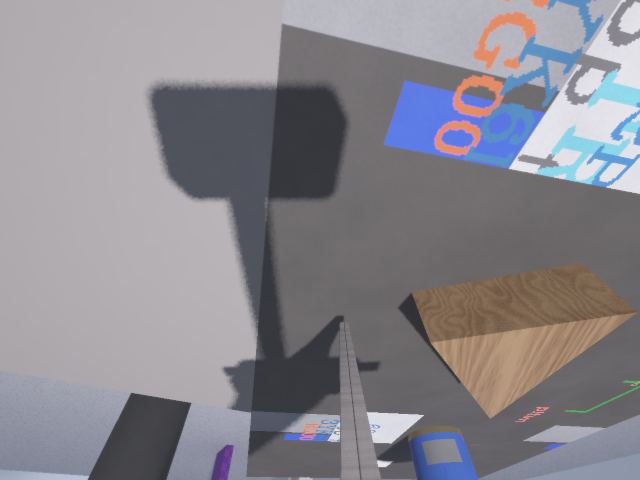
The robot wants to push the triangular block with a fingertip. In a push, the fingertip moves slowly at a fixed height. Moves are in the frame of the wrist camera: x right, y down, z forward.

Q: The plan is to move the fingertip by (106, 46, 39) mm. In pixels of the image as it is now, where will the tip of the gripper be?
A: (497, 374)

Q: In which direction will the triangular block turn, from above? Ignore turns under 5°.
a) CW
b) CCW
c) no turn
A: b

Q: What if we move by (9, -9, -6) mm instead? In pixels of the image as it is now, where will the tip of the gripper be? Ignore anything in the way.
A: (362, 309)

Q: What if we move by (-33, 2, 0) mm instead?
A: (279, 327)

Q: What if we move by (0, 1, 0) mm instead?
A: (343, 325)
